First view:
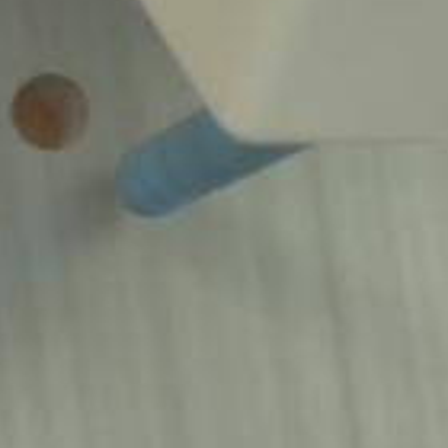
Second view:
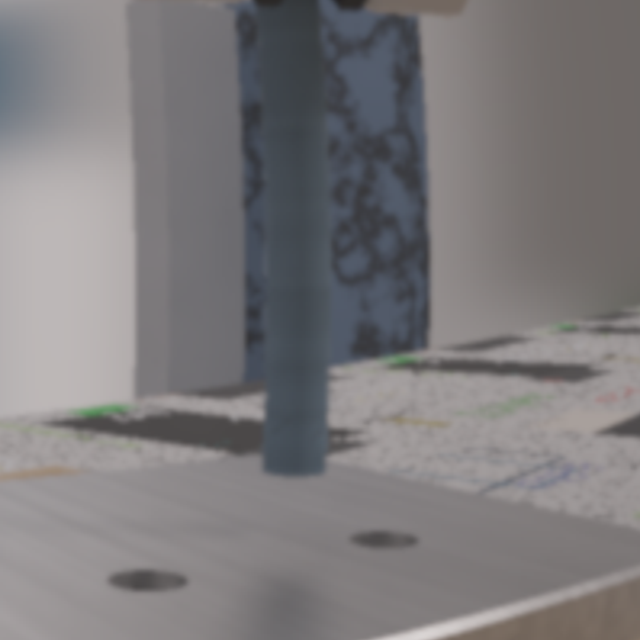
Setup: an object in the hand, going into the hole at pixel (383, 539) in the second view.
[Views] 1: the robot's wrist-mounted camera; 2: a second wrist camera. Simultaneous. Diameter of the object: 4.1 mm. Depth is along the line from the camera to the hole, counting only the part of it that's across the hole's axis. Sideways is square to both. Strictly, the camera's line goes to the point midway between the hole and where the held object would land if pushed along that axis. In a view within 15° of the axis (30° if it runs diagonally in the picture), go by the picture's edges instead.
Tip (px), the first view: (149, 181)
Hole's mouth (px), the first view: (50, 111)
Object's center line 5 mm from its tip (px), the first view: (189, 160)
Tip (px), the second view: (293, 470)
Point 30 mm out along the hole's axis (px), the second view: (384, 27)
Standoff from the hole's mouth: 4 mm
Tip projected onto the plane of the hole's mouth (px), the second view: (290, 530)
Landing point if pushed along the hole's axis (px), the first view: (122, 195)
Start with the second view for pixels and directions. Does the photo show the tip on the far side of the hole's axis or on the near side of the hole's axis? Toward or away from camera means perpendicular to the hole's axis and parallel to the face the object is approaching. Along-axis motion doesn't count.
Far side
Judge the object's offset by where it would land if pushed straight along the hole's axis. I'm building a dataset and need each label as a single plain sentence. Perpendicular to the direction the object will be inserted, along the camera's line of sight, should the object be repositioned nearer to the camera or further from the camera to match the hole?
It should be repositioned nearer to the camera.
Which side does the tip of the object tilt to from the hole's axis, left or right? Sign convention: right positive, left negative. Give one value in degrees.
0
